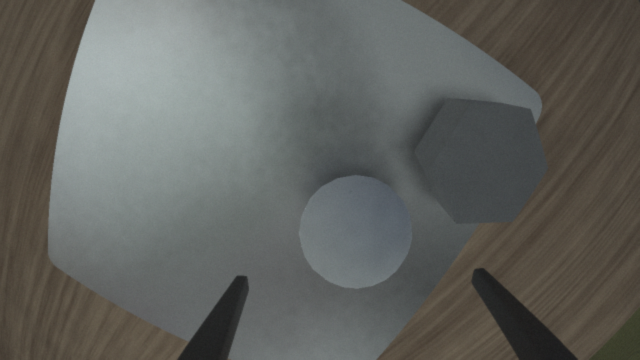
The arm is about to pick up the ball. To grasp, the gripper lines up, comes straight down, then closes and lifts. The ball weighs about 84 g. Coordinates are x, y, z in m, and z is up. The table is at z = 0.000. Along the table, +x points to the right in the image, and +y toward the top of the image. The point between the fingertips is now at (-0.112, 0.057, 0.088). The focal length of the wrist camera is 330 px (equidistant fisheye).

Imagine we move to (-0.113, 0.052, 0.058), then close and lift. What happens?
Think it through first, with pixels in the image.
Open fingertips: (258, 255) and (446, 251)
Their height above the table: 0.058 m
Way in: clear.
The fingers overlap it by 0.007 m from their tips.
They meet a corner or a slope.
That's too steep for friction to hold.
Answer: It slips out of the fingers as they lift.
